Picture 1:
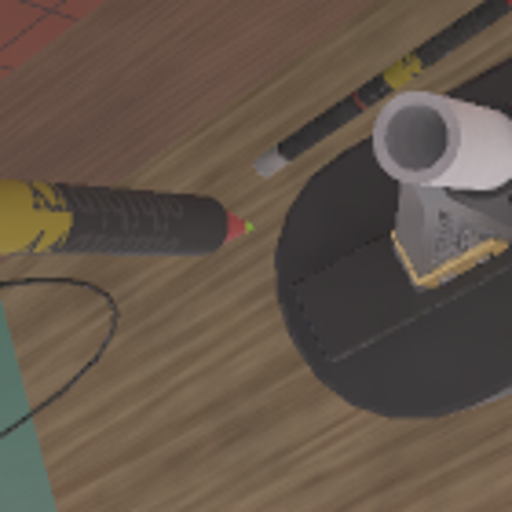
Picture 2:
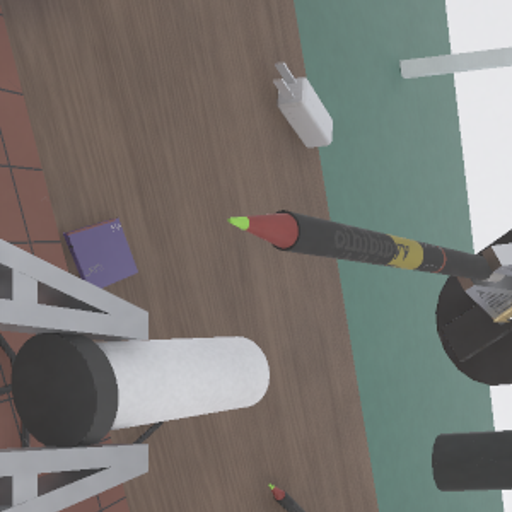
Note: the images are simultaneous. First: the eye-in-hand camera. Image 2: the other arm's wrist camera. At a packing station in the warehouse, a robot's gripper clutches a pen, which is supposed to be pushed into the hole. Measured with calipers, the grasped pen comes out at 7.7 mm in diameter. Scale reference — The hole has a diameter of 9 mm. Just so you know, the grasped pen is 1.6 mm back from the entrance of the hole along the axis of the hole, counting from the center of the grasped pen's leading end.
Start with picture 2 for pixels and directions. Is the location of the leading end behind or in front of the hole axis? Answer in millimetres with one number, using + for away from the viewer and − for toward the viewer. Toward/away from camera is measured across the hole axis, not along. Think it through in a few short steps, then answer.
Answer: Picture 2: leading end at [229, 220], hole at [240, 372]
Picture 1: leading end at [250, 227], hole at [416, 137]
Let g be the gap along the axis, d the offset away from picture 2's camera, and s the offset downward in picture 2
s ≈ -26.4 mm
In picture 2 it looks 1.9 mm out along the axis: 0.68 g - 0.73 d - 0.11 s = 1.9
In picture 1 it looks 20.3 mm out along the axis: 0.34 g + 0.65 d - 0.68 s = 20.3
Solving: g = 1.5 mm, d = 2.8 mm
So: +2.8

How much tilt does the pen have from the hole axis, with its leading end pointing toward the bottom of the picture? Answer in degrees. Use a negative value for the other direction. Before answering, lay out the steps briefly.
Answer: Leading end at [229, 220]
50 mm back along its center line: [380, 249]
If it were straight, that would be at [383, 246]
The difference has a component of 2.2 px toward the bottom of the picture
At about 4.2 px/mm, that's 2.2 / 4.2 = 0.5 mm
Its rear end leans asin(0.5 / 50) = 1° that way, so its leading end points toward the top of the picture
So: -1

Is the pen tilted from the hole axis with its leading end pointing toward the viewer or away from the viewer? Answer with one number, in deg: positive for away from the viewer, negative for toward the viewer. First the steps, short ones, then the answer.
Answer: Leading end at [229, 220]
50 mm back along its center line: [380, 249]
If it were straight, that would be at [383, 246]
The difference has a component of 2.6 px away from the viewer
At about 3.59 px/mm, that's 2.6 / 3.59 = 0.7 mm
Its rear end leans asin(0.7 / 50) = 1° that way, so its leading end points toward the viewer
So: -1
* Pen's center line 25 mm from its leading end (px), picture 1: [160, 223]
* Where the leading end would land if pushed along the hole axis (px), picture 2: [222, 219]
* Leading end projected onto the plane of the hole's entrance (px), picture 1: [256, 227]

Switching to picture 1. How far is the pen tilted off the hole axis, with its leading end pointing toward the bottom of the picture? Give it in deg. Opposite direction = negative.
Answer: +1
